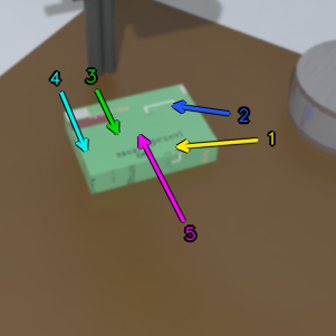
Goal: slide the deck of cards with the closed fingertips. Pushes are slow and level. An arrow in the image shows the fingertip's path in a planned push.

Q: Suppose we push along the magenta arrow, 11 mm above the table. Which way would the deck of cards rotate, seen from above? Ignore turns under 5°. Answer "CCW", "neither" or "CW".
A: neither

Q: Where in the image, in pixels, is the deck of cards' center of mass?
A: (139, 135)
